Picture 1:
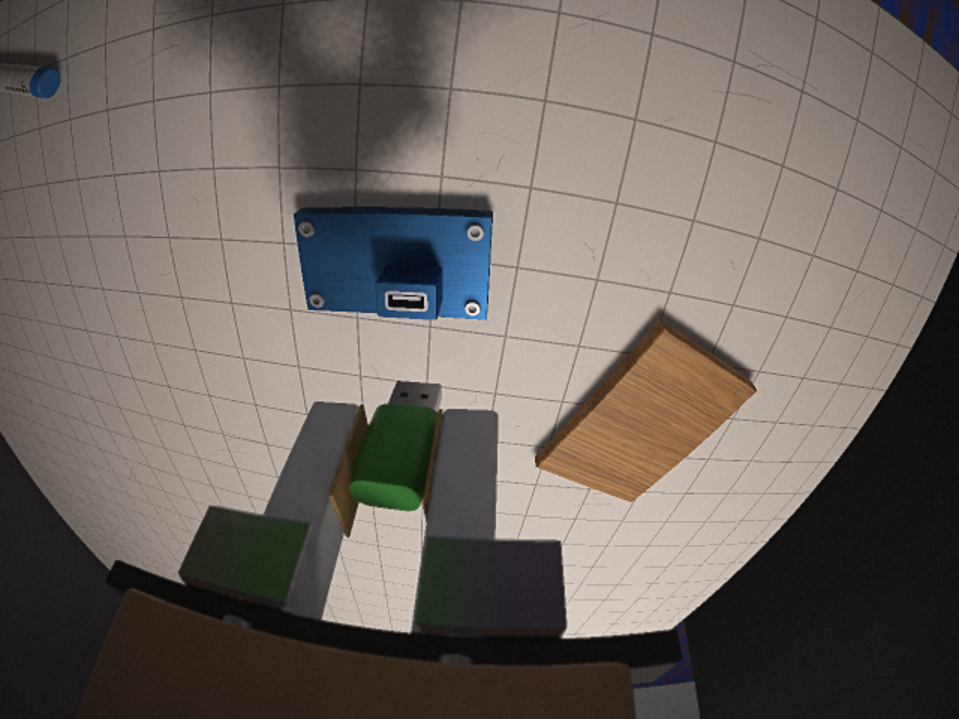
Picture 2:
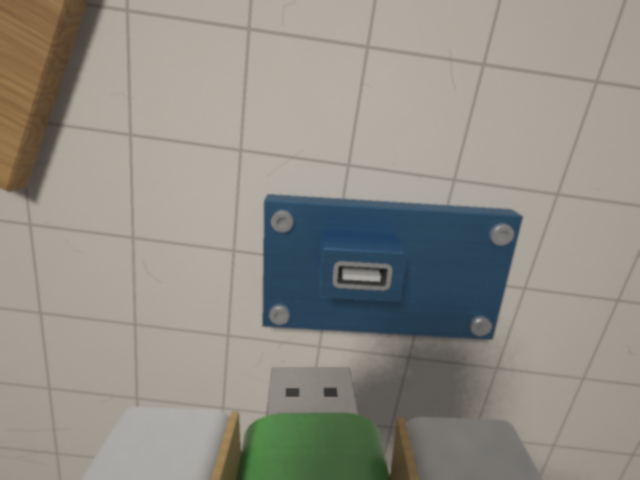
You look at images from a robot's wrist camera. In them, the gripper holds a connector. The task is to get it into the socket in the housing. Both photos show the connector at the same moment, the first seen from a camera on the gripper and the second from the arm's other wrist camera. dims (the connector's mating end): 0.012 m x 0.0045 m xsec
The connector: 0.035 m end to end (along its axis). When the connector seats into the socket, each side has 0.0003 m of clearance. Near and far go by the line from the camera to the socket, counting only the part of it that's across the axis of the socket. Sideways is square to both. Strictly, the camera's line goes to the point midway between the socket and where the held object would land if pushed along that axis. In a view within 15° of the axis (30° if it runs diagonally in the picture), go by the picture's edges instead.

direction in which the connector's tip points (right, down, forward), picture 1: [0.09, -0.56, 0.82]
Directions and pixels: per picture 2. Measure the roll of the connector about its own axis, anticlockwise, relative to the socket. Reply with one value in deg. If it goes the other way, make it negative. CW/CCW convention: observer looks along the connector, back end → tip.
2
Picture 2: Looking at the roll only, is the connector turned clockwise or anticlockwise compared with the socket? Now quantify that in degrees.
2° anticlockwise
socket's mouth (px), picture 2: (362, 276)
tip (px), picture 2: (310, 377)
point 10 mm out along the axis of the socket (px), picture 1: (399, 316)
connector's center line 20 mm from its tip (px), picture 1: (401, 443)
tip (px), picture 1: (419, 388)
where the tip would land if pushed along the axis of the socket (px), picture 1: (441, 308)
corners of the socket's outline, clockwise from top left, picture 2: (338, 265), (388, 268), (385, 286), (336, 283)
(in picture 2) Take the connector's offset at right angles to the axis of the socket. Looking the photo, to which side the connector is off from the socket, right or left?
Left
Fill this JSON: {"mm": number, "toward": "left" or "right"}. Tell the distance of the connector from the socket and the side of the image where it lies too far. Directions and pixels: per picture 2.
{"mm": 11.7, "toward": "left"}
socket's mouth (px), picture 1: (406, 301)
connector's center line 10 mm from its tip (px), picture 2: (311, 429)
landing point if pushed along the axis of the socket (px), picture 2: (315, 266)
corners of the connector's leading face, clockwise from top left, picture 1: (396, 379), (441, 383), (442, 396), (398, 393)
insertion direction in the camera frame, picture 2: [0.01, -0.34, 0.94]
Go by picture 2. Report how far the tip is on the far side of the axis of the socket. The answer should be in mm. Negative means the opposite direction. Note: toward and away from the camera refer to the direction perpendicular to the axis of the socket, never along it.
-3.9
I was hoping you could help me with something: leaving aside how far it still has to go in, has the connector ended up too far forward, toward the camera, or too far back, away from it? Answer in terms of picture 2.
forward
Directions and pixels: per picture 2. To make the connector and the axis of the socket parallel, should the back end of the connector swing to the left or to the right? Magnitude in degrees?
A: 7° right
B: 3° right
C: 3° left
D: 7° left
C
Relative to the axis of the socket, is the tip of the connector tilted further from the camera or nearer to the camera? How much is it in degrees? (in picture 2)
1° nearer
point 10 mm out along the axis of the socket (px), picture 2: (366, 294)
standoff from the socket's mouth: 42.6 mm
